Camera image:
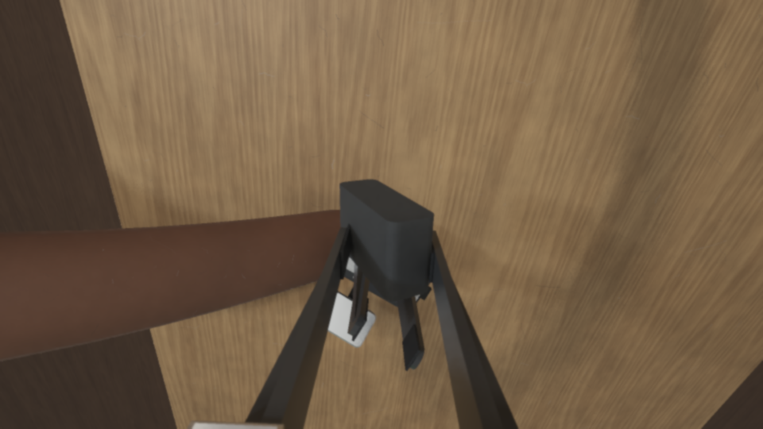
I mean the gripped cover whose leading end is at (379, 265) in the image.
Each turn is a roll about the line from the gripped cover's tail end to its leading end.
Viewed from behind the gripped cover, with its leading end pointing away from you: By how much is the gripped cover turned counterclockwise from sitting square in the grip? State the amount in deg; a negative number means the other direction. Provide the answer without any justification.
28
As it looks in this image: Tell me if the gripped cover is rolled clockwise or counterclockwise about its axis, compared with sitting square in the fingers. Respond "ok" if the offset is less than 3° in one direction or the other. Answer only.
Counterclockwise
